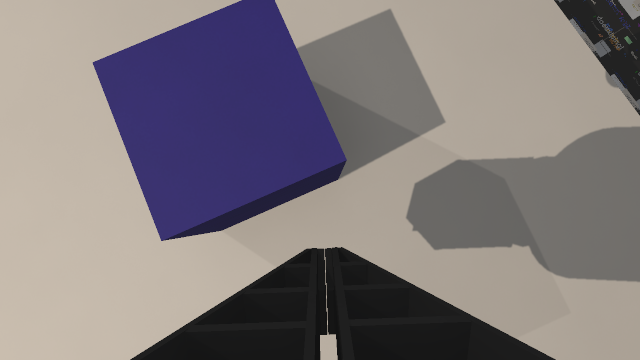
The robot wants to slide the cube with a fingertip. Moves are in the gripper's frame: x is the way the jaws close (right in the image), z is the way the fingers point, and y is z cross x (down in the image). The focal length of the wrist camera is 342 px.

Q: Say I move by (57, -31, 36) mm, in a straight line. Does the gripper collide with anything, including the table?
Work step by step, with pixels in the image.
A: Path of the gripper's tip: (325, 268) to (461, 145)
Height above the table: 58 mm to 37 mm
Nothing is in the way.
Answer: No

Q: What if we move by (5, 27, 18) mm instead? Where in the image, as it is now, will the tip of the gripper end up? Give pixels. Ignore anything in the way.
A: (339, 299)

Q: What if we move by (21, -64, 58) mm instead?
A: (364, 64)

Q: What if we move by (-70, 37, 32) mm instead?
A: (172, 306)

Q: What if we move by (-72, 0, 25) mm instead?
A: (145, 241)

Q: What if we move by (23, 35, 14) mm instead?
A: (384, 322)

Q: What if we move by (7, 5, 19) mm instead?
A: (342, 250)

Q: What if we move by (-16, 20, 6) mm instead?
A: (283, 308)
